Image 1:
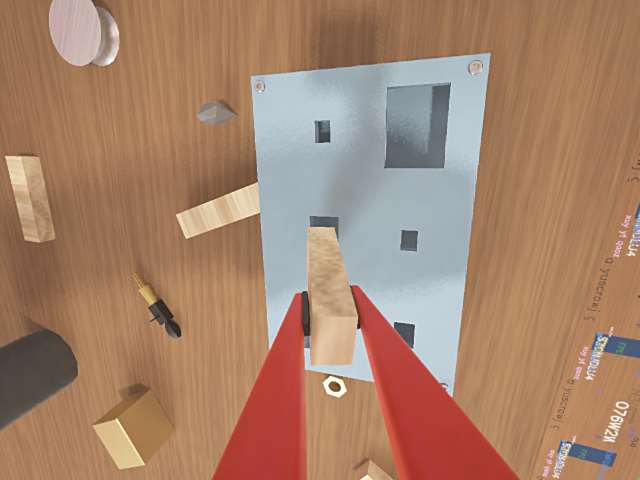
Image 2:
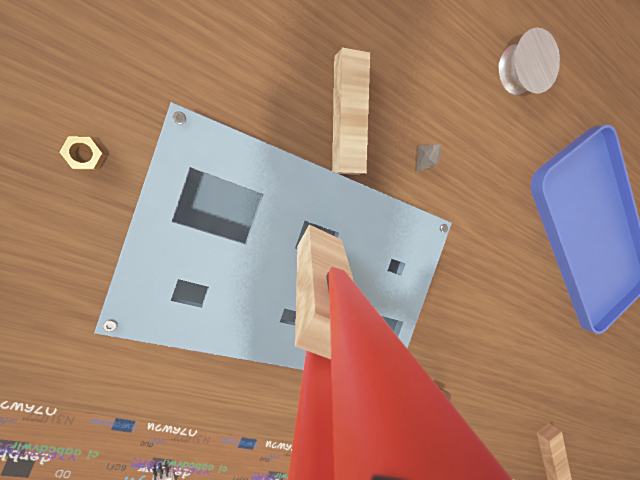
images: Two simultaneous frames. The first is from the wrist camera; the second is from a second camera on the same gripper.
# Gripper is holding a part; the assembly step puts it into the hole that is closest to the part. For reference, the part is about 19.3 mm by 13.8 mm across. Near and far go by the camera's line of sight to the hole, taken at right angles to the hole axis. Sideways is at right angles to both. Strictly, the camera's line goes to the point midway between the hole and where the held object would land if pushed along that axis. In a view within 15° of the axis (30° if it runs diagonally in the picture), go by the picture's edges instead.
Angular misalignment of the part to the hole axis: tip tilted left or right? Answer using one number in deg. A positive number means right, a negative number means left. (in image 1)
-20.1
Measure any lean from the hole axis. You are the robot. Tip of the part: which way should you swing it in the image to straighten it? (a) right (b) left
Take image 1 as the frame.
a
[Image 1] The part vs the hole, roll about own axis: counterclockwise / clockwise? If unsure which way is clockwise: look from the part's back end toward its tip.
Clockwise
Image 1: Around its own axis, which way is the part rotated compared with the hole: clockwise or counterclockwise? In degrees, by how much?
Clockwise, 4.5°
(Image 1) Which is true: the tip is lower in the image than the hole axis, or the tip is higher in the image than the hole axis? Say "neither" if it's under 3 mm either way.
neither
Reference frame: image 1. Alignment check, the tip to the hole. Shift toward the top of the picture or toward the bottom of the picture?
Up
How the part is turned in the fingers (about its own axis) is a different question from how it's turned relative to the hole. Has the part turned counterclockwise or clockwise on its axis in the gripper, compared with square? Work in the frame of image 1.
Clockwise
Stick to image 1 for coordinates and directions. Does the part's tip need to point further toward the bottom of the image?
Yes
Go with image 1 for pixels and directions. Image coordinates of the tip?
[320, 244]
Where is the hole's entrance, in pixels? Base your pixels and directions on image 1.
[324, 235]
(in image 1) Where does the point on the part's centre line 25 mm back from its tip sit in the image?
[323, 266]
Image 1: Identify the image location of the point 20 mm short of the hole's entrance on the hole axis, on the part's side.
[312, 245]
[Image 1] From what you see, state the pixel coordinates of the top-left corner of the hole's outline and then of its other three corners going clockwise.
[309, 215], [338, 217], [338, 255], [310, 253]
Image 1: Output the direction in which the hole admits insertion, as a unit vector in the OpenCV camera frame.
[0.29, -0.26, 0.92]
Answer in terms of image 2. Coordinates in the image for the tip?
[319, 243]
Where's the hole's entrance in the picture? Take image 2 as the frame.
[317, 240]
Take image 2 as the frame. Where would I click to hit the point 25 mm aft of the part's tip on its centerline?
[322, 265]
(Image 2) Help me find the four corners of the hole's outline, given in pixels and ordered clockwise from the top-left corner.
[304, 220], [339, 232], [329, 259], [294, 248]
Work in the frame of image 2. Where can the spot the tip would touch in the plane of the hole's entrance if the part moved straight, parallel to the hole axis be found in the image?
[313, 240]
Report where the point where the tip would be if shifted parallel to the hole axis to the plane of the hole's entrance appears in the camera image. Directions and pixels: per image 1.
[325, 239]
